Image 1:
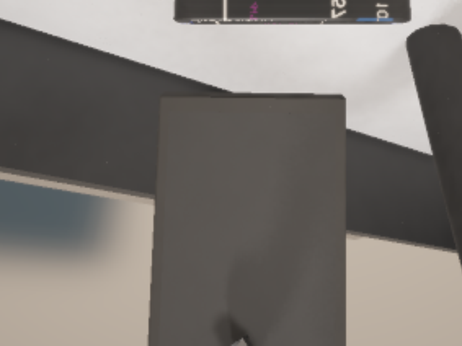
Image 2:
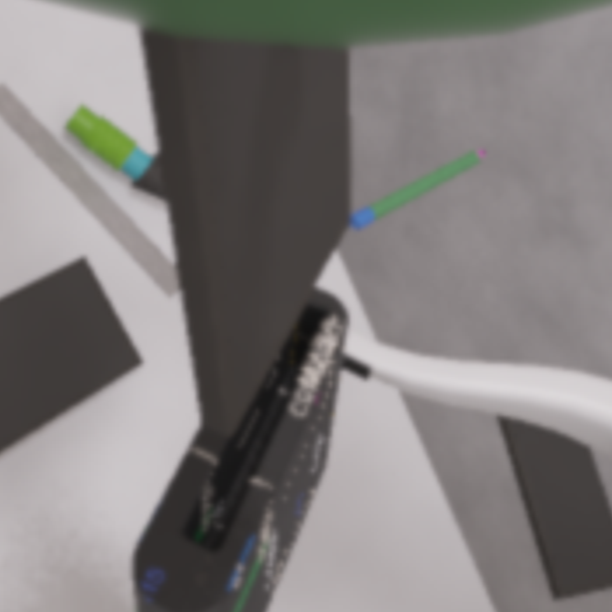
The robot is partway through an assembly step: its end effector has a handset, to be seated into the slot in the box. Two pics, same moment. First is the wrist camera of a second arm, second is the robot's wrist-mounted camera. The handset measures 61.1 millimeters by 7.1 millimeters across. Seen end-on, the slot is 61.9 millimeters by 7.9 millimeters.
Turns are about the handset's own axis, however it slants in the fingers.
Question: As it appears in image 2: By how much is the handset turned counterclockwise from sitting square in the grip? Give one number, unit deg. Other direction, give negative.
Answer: -29

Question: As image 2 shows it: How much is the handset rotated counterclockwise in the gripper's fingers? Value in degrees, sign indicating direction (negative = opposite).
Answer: -29

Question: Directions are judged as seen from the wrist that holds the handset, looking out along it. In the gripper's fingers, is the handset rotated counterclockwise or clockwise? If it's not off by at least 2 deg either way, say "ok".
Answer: Clockwise

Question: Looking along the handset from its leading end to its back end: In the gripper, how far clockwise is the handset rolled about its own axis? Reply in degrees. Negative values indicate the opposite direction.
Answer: -29
